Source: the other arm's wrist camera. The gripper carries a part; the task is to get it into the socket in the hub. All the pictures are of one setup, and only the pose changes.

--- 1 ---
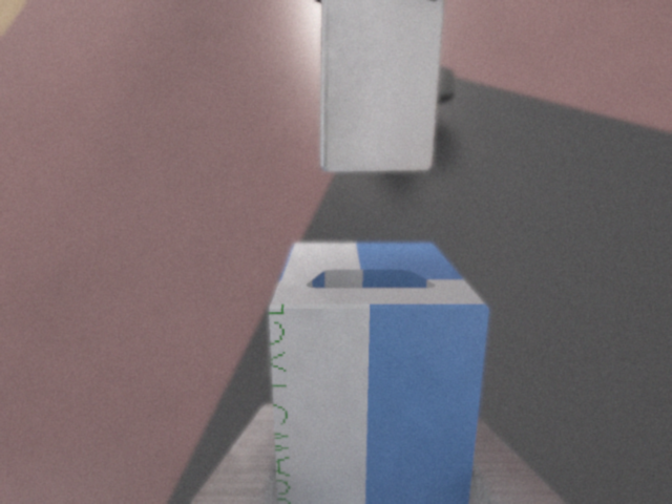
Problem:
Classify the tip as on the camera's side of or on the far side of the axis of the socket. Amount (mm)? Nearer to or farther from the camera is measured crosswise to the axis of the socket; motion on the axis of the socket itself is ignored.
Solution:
3 mm to the far side

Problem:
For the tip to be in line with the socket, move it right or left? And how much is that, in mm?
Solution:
0 mm

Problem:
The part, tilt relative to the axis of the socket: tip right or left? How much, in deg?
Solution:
1° left
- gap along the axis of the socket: 18 mm

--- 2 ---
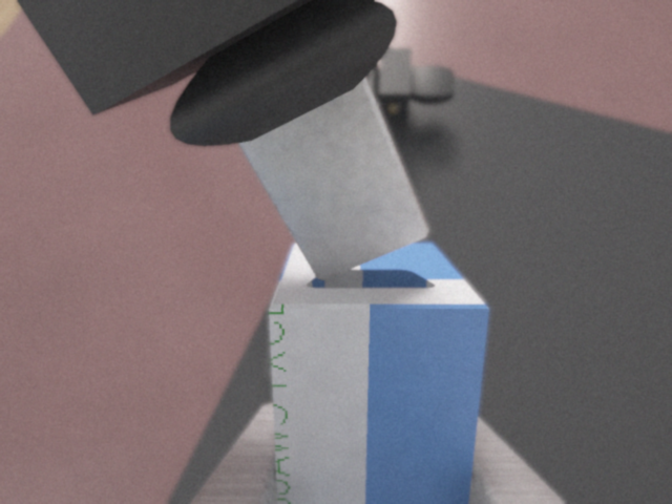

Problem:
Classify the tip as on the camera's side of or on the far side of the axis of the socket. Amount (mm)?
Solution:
0 mm

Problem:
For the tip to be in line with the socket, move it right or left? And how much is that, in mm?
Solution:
0 mm

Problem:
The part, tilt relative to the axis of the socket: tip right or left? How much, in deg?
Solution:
24° right
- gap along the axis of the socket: 5 mm

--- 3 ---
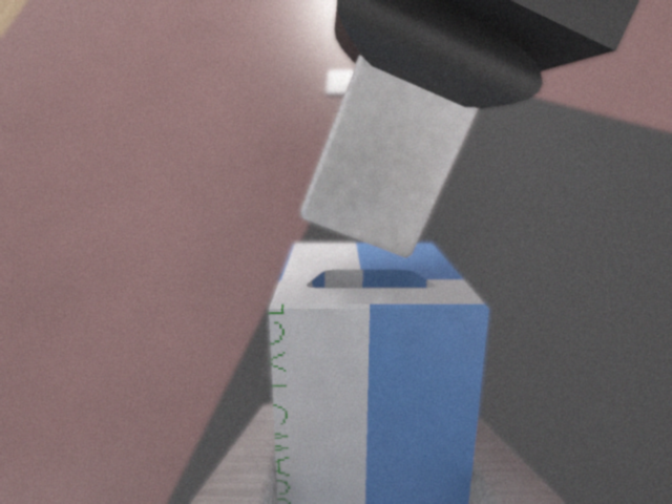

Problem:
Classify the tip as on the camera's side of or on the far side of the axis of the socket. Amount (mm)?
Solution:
2 mm to the far side

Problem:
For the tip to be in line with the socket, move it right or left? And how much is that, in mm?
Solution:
3 mm right

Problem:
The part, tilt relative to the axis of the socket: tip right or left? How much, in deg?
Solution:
22° left
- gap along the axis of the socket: 7 mm

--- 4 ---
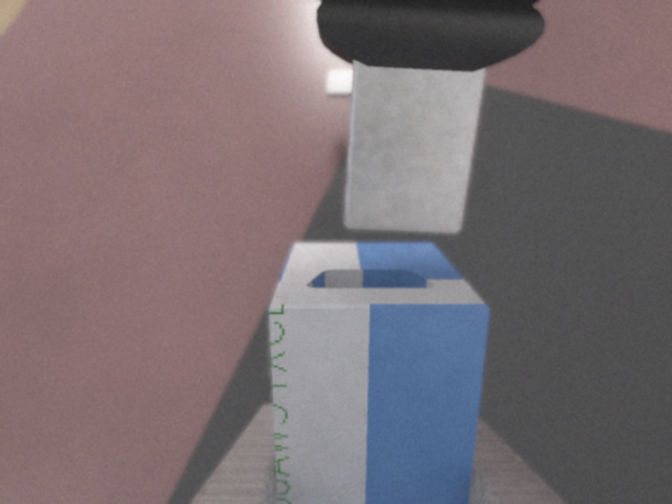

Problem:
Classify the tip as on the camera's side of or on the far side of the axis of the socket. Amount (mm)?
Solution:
5 mm to the far side

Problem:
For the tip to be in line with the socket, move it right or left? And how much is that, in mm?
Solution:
5 mm left

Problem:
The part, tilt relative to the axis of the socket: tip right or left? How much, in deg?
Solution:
3° left
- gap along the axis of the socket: 8 mm

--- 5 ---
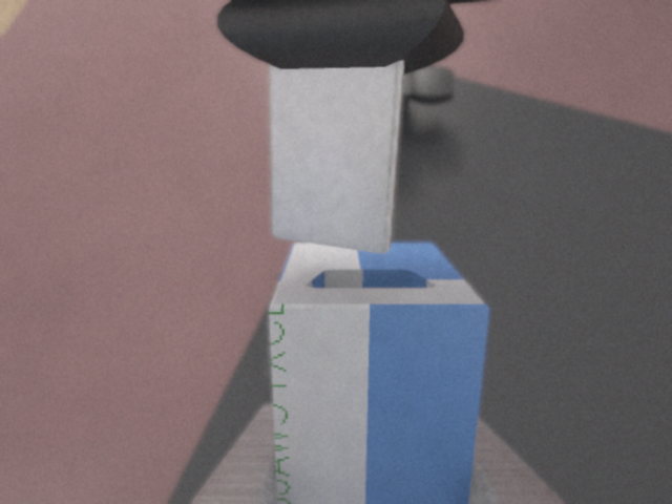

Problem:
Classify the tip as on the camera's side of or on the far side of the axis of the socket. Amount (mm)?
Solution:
3 mm to the camera's side

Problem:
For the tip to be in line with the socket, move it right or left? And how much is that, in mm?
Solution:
5 mm right

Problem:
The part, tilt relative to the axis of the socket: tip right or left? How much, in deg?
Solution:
2° left
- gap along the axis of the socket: 7 mm

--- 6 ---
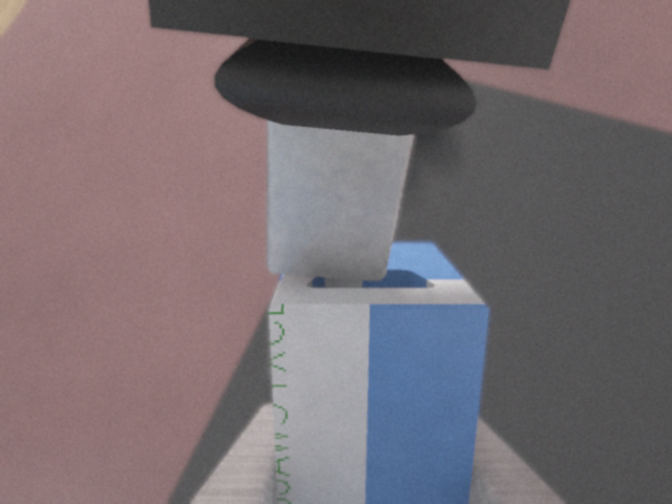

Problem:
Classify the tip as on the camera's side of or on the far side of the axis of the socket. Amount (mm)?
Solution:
1 mm to the far side

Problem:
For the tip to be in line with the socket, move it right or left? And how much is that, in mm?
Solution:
7 mm right

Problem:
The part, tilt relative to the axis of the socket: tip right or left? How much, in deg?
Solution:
6° left
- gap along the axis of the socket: 2 mm

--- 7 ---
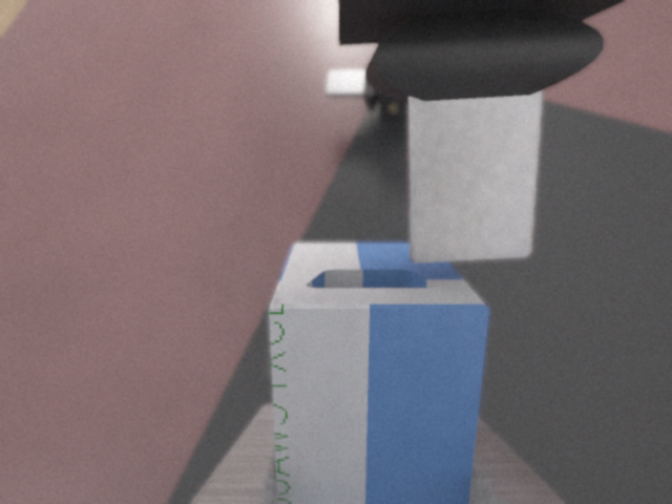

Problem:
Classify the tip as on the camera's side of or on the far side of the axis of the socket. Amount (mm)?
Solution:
4 mm to the far side

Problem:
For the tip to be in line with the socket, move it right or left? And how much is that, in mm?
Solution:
16 mm left

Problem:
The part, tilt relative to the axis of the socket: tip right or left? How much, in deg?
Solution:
3° right
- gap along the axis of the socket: 4 mm
